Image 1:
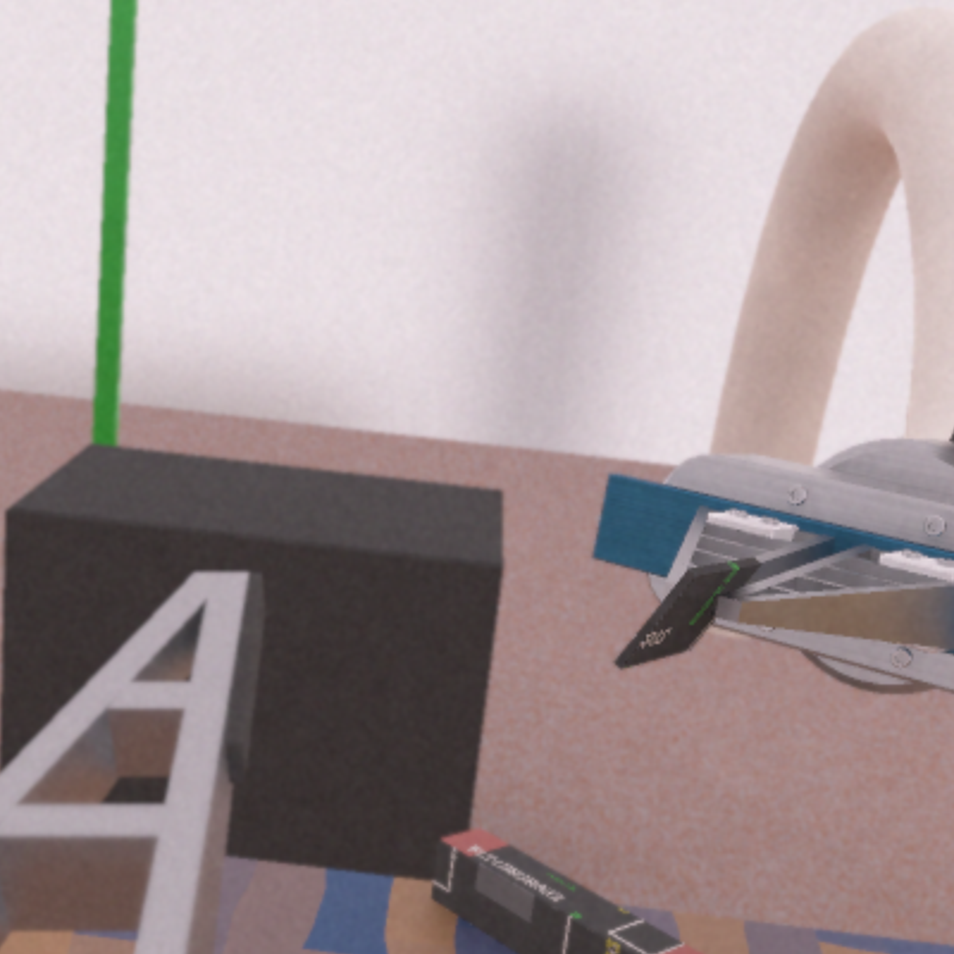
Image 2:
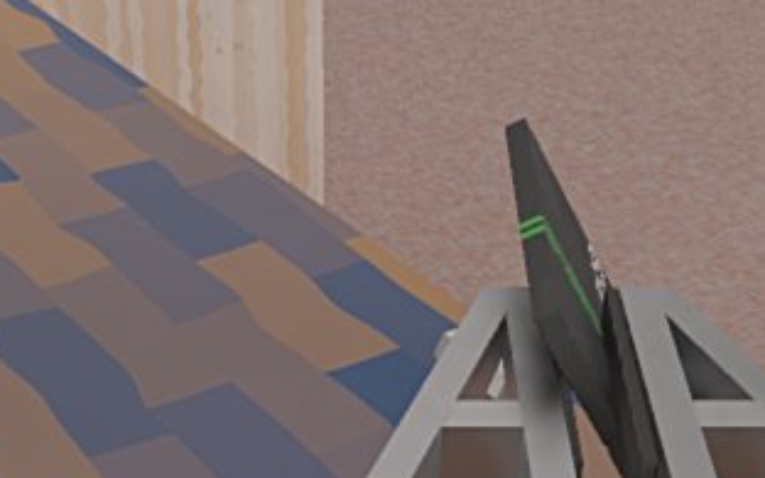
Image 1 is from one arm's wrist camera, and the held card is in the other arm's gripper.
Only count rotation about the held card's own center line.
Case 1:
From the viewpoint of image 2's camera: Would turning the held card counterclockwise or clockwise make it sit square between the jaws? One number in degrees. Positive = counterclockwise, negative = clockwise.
-27.7
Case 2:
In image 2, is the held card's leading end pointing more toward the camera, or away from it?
away
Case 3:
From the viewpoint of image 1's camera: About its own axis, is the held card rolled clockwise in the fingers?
yes
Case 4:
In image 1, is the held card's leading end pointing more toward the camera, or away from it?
toward
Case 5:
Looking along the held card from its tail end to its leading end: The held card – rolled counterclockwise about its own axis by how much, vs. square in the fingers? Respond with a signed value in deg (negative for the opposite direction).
27.7
